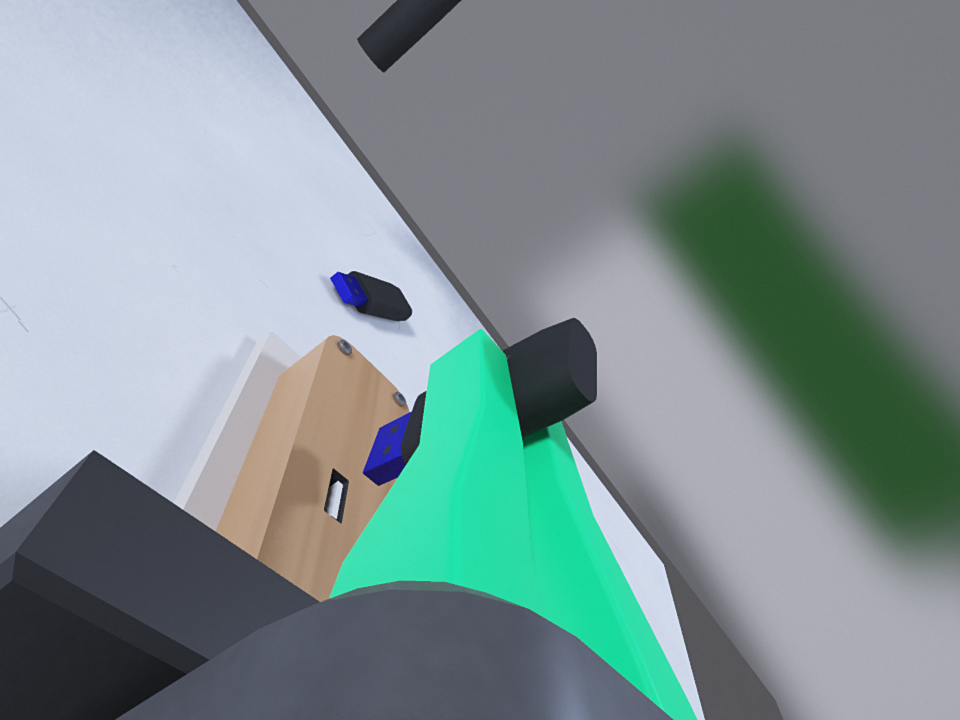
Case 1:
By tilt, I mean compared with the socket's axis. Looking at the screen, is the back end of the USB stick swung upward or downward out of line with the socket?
downward

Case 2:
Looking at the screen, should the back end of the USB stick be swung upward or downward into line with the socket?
upward

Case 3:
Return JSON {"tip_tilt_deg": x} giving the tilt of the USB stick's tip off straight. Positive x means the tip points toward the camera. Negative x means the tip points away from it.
{"tip_tilt_deg": -14}

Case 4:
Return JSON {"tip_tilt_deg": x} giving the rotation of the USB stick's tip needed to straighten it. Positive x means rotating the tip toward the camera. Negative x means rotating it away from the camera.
{"tip_tilt_deg": 14}

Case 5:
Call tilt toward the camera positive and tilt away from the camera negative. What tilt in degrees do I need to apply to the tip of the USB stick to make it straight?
+14°

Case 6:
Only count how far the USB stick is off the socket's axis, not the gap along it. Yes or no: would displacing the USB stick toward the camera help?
Yes

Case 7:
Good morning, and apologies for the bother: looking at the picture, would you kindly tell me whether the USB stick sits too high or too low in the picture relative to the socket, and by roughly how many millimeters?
Too high, by 1.6 mm

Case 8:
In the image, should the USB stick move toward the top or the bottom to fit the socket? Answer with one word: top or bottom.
bottom

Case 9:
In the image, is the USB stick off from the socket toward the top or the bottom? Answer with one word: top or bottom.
top
